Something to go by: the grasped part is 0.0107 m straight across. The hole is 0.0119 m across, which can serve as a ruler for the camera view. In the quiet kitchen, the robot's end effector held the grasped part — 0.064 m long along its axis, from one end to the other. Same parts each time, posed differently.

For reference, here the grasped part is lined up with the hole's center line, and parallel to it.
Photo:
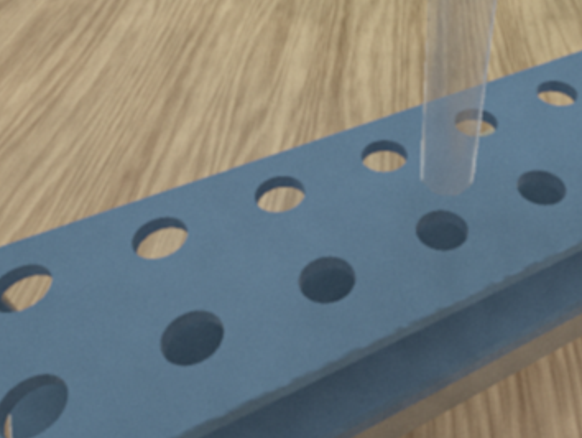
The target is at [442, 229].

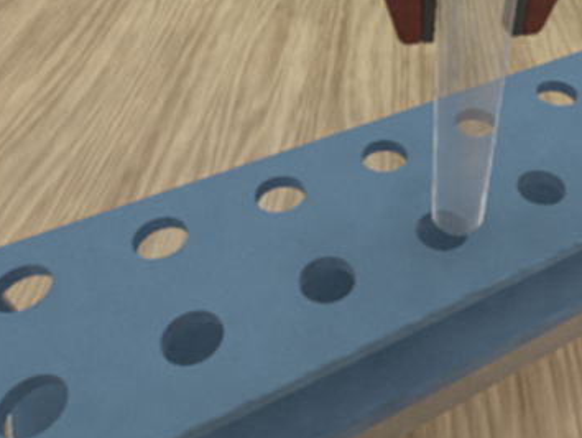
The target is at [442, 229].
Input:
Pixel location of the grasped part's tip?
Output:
[457, 215]

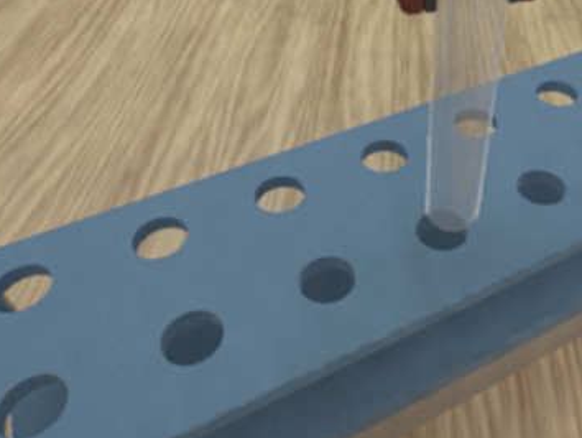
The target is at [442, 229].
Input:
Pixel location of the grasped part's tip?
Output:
[451, 212]

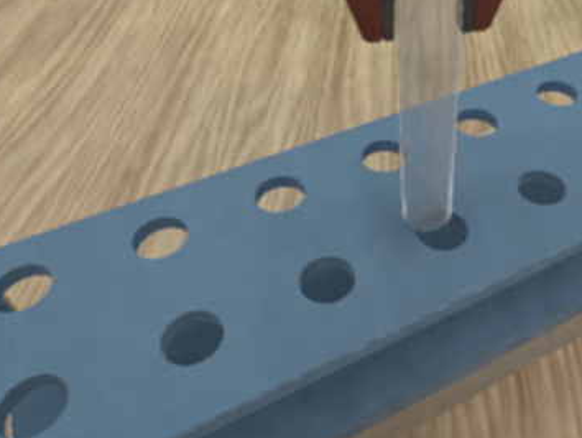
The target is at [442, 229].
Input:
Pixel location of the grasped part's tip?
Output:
[426, 214]

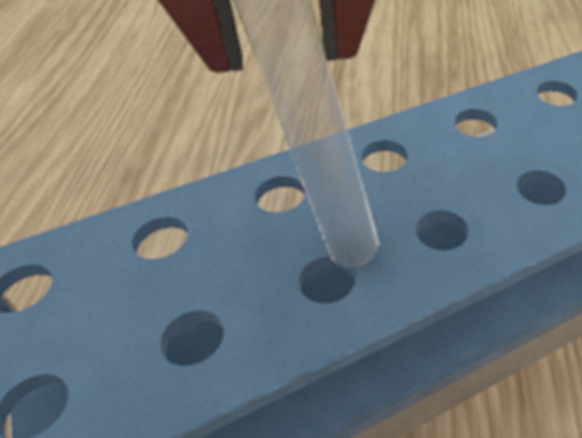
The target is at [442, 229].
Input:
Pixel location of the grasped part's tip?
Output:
[354, 249]

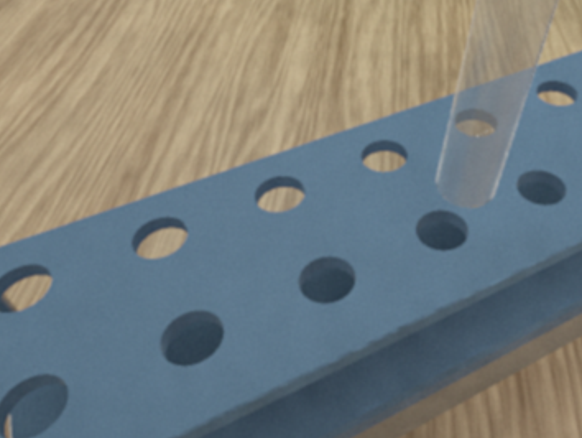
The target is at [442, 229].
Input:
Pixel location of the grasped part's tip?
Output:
[464, 188]

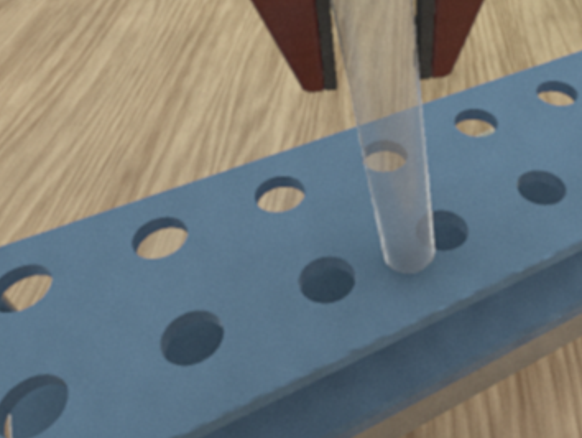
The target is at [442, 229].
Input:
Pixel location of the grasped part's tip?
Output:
[409, 253]

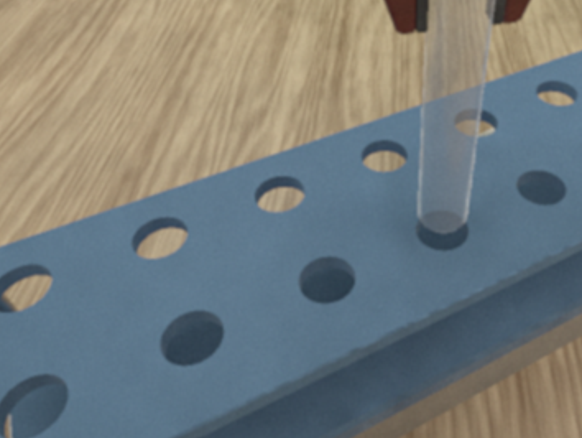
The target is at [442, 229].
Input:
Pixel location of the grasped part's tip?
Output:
[442, 215]
